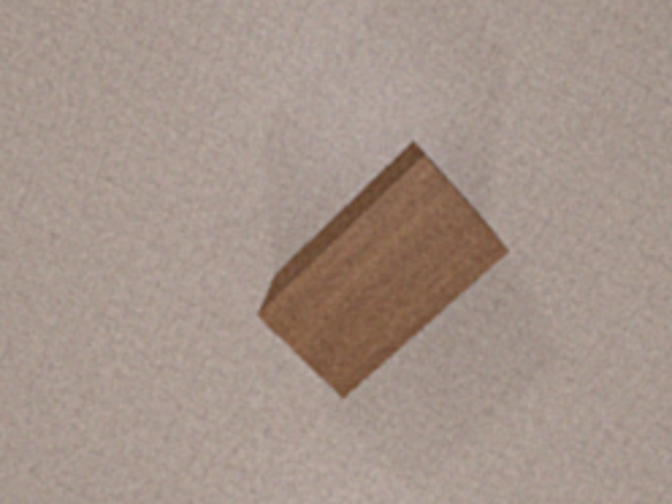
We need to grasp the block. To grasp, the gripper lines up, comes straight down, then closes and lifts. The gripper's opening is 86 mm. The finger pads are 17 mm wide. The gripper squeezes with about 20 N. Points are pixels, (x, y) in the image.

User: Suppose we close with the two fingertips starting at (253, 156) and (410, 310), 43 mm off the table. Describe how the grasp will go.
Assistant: A finger hits the block on the way in.
